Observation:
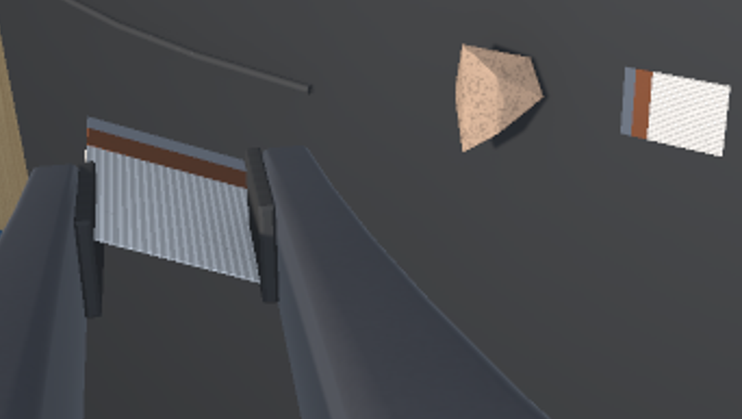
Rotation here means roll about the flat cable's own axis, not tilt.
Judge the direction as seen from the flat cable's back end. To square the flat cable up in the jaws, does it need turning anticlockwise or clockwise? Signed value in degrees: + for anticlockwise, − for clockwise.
23
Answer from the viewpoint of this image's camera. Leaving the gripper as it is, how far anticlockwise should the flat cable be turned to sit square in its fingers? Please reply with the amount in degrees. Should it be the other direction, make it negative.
23
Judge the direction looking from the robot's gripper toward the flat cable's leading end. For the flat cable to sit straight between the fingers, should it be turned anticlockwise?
yes
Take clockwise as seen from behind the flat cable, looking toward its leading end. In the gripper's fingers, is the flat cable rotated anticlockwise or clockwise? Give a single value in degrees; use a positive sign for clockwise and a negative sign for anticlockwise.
23
